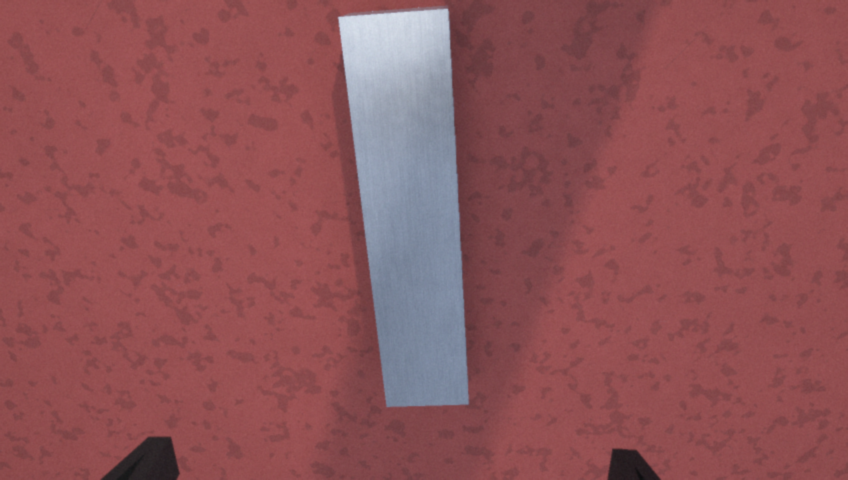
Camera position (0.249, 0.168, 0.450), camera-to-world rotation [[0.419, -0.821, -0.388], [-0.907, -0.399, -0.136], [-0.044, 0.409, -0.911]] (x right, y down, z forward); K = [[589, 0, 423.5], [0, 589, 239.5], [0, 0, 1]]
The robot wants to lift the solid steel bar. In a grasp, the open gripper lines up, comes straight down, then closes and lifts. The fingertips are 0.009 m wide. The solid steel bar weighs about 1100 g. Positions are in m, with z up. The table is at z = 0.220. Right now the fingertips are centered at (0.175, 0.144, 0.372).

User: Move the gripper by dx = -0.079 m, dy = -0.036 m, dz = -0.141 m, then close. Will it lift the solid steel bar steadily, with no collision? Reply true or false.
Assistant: false
